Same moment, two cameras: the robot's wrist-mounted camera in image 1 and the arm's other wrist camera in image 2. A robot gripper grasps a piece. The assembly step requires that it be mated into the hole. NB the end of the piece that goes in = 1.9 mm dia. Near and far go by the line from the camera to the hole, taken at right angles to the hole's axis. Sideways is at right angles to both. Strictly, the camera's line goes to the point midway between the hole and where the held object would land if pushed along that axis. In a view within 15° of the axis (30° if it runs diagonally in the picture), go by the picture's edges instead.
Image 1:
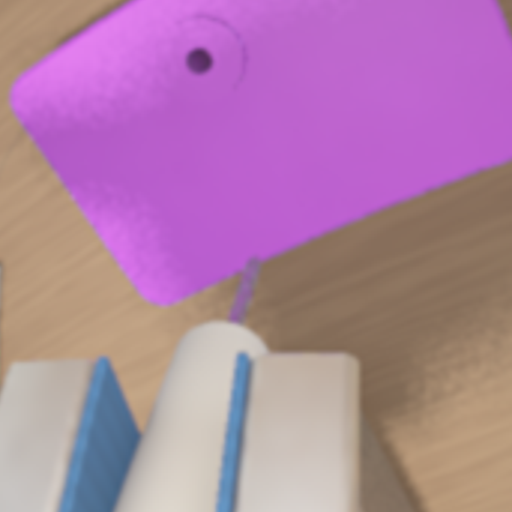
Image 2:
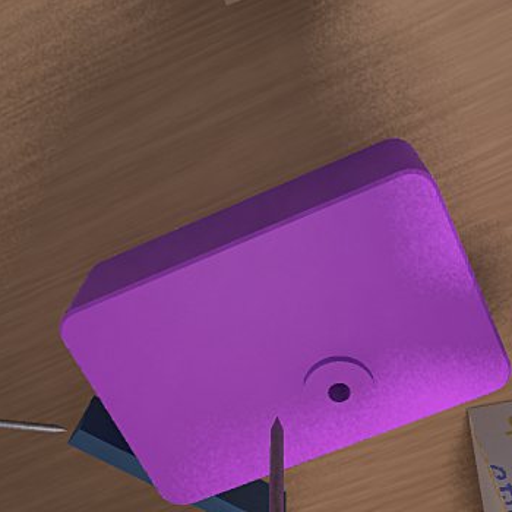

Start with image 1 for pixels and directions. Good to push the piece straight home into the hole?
Not yet. Move the piece 23 mm left and 10 mm closer to the camera. Then slide it straight in.
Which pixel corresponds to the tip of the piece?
[256, 255]
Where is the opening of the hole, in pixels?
[199, 61]
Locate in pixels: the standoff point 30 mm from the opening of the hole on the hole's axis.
[151, 98]
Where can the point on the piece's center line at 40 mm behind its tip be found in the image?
[198, 447]
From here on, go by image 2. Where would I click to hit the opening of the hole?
[339, 392]
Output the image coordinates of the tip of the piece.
[277, 417]
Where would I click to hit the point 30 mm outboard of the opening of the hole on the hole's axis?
[354, 508]
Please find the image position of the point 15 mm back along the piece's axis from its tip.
[276, 496]
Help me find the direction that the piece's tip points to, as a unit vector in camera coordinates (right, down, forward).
[0.00, -0.30, 0.95]
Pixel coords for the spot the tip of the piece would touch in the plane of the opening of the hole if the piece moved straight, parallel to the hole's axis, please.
[278, 300]
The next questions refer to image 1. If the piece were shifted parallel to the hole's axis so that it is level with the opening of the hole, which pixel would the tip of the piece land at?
[283, 175]
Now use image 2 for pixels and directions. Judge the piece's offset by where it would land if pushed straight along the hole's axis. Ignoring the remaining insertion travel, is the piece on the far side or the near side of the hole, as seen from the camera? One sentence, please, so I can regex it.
It is on the near side.
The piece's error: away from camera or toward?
Toward the camera.
